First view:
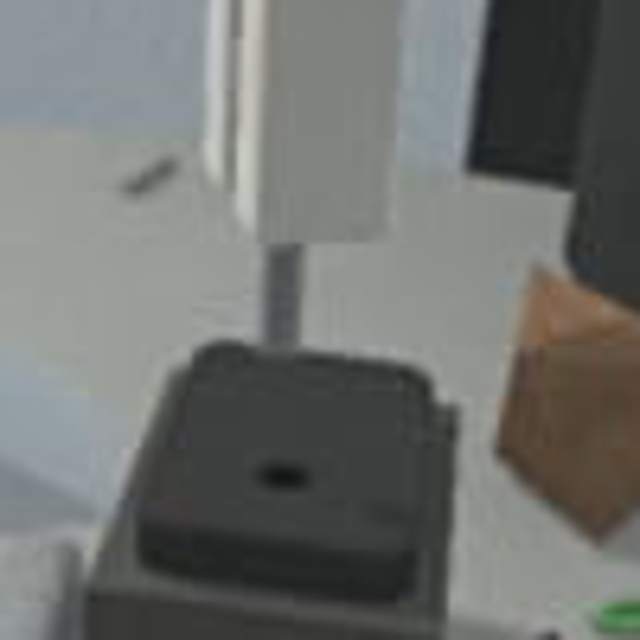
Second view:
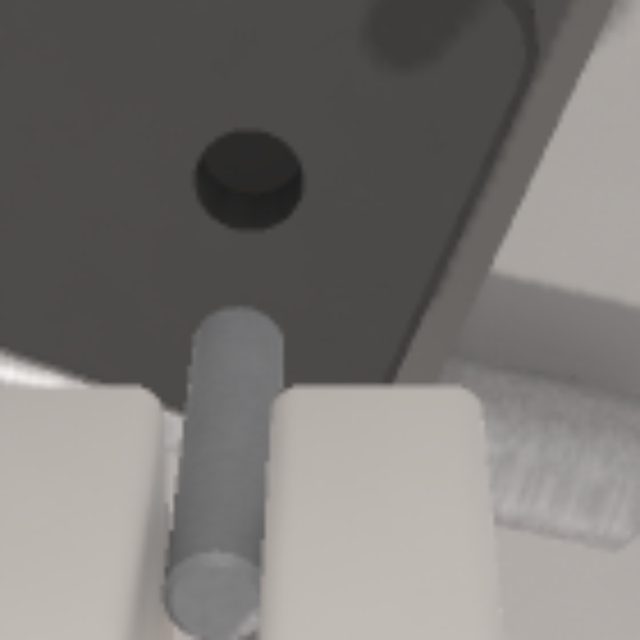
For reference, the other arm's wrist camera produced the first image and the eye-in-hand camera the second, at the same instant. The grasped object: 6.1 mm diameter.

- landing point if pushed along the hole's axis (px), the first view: (267, 478)
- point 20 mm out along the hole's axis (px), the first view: (296, 358)
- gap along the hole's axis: 21.5 mm
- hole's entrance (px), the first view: (284, 476)
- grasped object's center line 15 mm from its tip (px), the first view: (283, 255)

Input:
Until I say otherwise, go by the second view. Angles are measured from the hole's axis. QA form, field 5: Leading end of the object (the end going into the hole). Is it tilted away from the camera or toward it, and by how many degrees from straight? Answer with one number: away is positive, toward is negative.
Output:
-2°

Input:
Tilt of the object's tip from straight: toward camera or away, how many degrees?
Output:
Toward, 2°
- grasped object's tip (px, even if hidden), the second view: (239, 343)
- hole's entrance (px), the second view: (249, 181)
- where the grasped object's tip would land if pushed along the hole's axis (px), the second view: (251, 215)

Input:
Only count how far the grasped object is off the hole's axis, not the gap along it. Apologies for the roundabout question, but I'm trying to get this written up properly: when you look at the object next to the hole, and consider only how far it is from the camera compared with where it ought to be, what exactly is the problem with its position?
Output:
It's too far from the camera
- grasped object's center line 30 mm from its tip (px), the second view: (216, 599)
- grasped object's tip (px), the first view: (278, 350)
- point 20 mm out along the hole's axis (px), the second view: (237, 296)
